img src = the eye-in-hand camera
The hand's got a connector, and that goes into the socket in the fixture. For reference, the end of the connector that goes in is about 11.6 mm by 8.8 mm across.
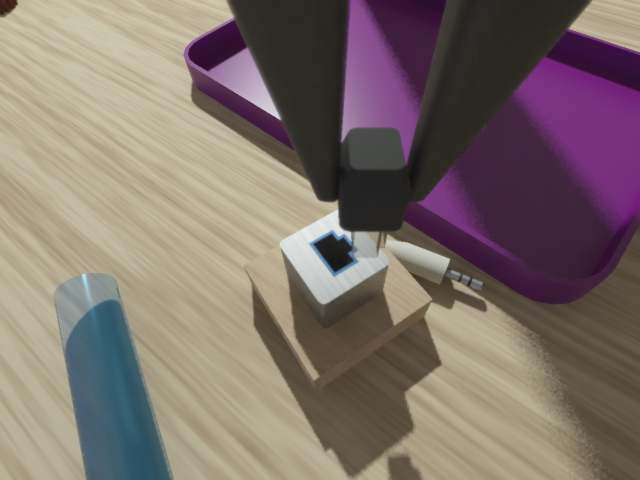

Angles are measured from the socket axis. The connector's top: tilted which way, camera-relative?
Away from the camera.
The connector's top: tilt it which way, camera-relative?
Toward the camera.
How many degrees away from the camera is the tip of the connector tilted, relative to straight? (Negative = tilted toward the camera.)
-4°
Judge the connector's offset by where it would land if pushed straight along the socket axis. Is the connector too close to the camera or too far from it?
Too close
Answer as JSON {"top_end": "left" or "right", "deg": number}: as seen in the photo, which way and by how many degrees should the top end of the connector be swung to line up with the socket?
{"top_end": "left", "deg": 2}
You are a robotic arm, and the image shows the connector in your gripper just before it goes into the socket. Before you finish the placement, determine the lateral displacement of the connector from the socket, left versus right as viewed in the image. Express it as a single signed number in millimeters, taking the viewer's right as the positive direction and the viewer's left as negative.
+9 mm
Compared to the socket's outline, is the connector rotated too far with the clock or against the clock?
with
